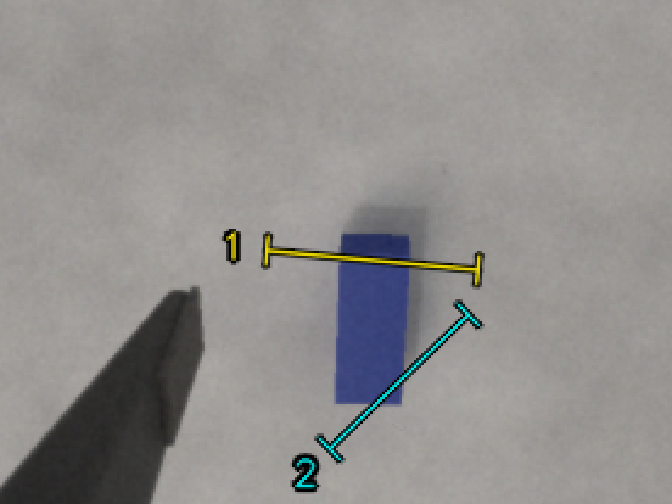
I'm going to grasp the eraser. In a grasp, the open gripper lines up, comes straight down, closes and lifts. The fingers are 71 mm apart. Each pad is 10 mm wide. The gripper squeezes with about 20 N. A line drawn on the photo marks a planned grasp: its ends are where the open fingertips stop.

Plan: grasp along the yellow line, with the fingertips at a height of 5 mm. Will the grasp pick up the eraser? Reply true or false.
true
